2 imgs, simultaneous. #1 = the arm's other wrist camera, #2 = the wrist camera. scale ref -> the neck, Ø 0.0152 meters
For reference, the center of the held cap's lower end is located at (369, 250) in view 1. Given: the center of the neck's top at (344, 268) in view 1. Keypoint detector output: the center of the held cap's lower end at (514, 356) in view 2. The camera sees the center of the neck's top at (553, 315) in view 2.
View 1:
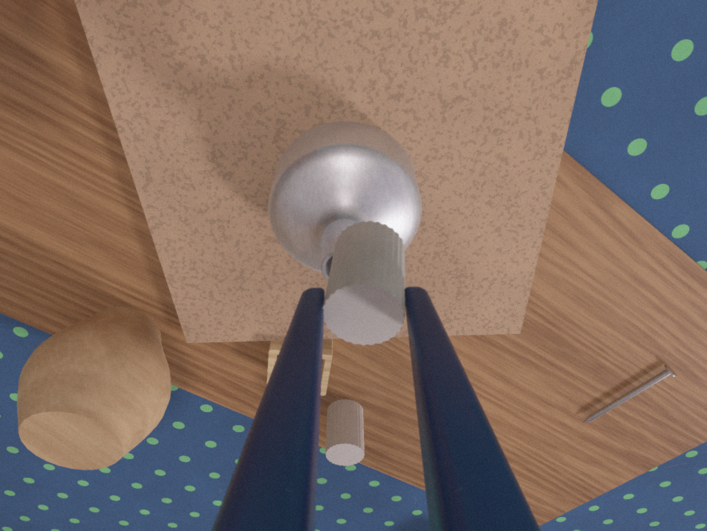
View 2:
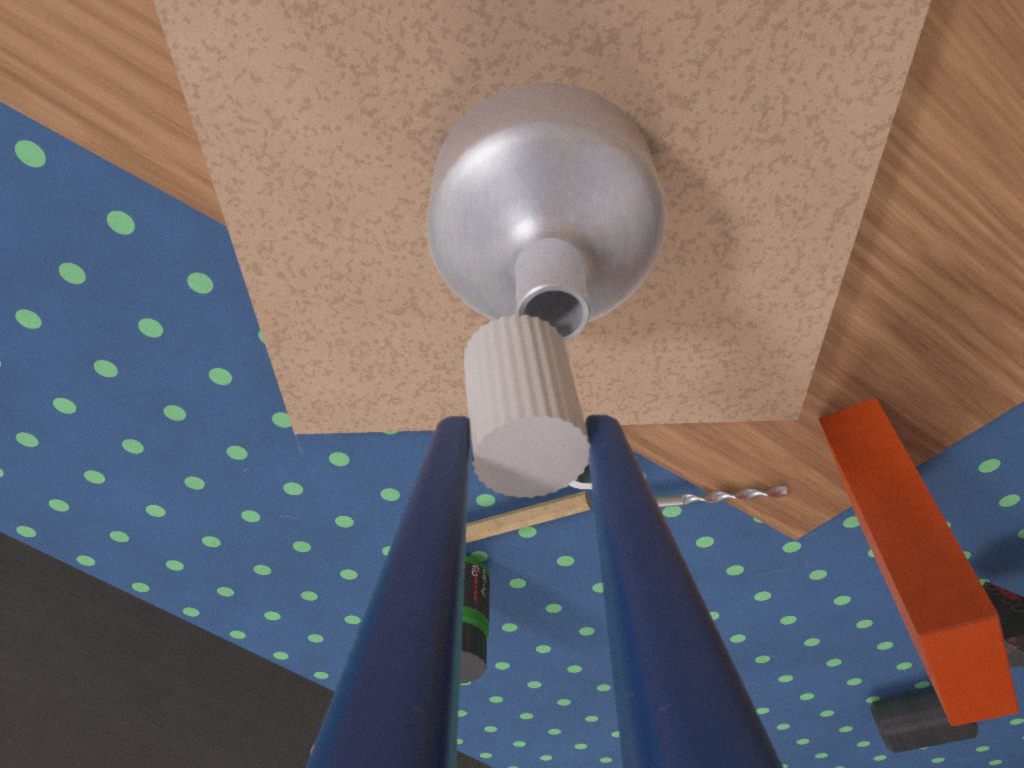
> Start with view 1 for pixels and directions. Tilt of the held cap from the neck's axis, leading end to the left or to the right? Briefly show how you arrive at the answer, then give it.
Leading end at (369, 250)
20 mm back along its center line: (365, 292)
If it were straight, that would be at (372, 292)
The difference has a component of 6.5 px to the left
At about 3.6 px/mm, that's 6.5 / 3.6 = 1.8 mm
Its back end leans asin(1.8 / 20) = 5° that way, so its leading end points to the right
=> Right

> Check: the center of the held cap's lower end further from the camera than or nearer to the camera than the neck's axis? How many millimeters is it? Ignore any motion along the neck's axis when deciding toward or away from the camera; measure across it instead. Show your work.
View 1: leading end at (369, 250), neck at (344, 268)
View 2: leading end at (514, 356), neck at (553, 315)
Let g be the gap along the axis, d the offset away from view 1's camera, and s the offset to the right in view 1
s ≈ 8.2 mm
In view 1 it looks -5.6 mm out along the axis: 0.61 g + 0.79 d - 0.03 s = -5.6
In view 2 it looks 7.8 mm out along the axis: 0.59 g - 0.8 d - 0.07 s = 7.8
Solving: g = 2.4 mm, d = -8.7 mm
=> Nearer, 8.7 mm

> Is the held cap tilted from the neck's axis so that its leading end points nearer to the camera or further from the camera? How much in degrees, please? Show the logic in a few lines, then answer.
Leading end at (369, 250)
20 mm back along its center line: (365, 292)
If it were straight, that would be at (372, 292)
The difference has a component of 0.0 px nearer to the camera
At about 2.76 px/mm, that's 0.0 / 2.76 = 0.0 mm
Its back end leans asin(0.0 / 20) = 0° that way
=> 0°
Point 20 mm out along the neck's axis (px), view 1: (344, 310)
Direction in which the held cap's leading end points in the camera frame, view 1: [0.09, -0.60, 0.79]
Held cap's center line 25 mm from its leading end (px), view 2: (528, 440)
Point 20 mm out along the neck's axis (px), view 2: (559, 378)
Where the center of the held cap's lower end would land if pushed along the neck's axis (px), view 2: (514, 348)
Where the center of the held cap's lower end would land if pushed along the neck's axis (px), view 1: (369, 246)
